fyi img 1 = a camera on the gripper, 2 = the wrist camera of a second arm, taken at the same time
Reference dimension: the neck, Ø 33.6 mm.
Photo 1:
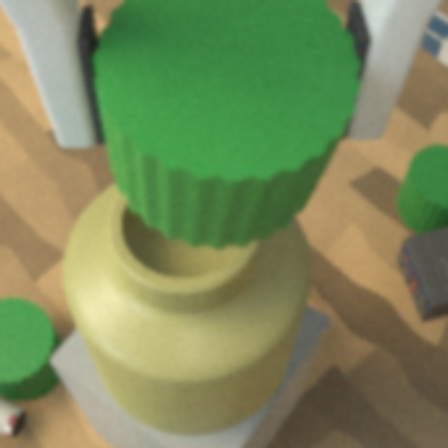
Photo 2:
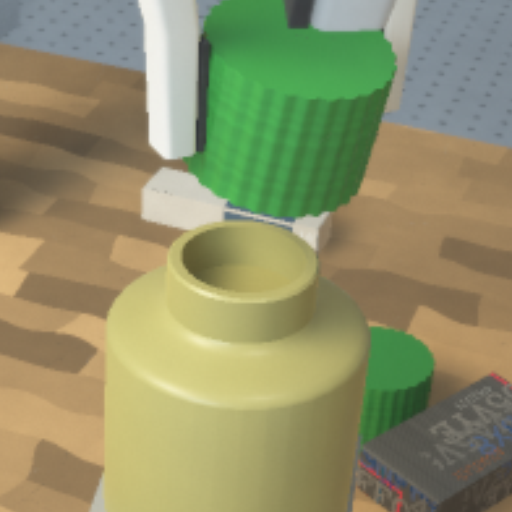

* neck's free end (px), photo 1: (184, 221)
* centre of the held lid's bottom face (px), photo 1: (216, 147)
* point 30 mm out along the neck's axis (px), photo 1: (179, 131)
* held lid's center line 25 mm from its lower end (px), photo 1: (227, 75)
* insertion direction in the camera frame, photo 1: [0.00, 0.57, 0.82]
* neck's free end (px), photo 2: (243, 257)
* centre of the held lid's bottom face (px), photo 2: (271, 157)
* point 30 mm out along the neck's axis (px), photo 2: (251, 135)
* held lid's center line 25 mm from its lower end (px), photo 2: (296, 60)
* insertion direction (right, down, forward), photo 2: [0.00, 0.89, 0.45]
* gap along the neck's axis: 22.5 mm
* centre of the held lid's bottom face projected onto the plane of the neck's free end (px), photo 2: (265, 246)
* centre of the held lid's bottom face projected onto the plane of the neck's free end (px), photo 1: (215, 212)

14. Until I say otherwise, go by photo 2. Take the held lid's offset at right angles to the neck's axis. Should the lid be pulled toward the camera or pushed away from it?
pulled

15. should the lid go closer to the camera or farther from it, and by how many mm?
closer to the camera, 5.3 mm

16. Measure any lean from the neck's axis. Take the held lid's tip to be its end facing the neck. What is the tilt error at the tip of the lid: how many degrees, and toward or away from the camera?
8° away from the camera

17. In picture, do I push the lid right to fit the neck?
No

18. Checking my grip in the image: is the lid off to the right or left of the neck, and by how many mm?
Right, 4.5 mm

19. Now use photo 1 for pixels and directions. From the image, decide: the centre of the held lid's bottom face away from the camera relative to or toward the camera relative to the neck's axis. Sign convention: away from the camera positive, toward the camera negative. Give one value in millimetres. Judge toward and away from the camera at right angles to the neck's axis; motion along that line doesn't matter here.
2.1

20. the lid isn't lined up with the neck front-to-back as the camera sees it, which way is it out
back, away from the camera

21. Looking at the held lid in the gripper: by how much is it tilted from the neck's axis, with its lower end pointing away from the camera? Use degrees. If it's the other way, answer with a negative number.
11
